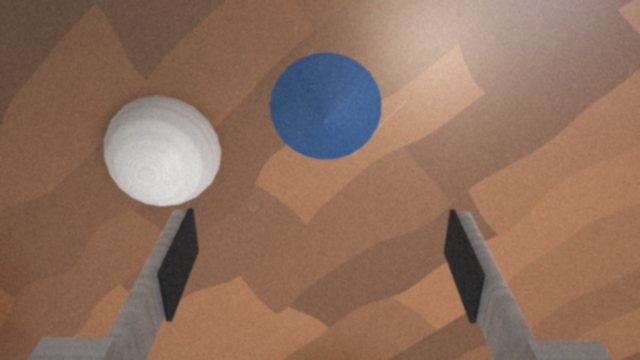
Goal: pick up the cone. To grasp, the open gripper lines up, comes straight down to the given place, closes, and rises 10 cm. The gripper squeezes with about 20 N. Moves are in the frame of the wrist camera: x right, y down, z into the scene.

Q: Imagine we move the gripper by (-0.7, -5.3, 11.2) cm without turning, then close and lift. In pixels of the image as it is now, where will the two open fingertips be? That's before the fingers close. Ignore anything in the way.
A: (233, 115) and (382, 116)

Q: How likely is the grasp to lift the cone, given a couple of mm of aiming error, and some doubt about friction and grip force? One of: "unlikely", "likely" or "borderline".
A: unlikely

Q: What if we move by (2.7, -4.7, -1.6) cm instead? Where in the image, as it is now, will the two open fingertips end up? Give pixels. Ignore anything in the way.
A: (271, 81) and (548, 83)

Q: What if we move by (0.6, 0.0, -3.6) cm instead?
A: (184, 243) and (503, 245)

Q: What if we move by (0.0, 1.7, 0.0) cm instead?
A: (196, 279) and (446, 281)

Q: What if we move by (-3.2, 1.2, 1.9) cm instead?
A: (123, 256) and (347, 258)

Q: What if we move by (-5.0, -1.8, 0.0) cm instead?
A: (47, 175) and (296, 176)

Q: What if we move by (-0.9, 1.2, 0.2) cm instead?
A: (171, 263) and (417, 264)

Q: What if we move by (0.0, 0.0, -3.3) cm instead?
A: (166, 241) and (477, 243)
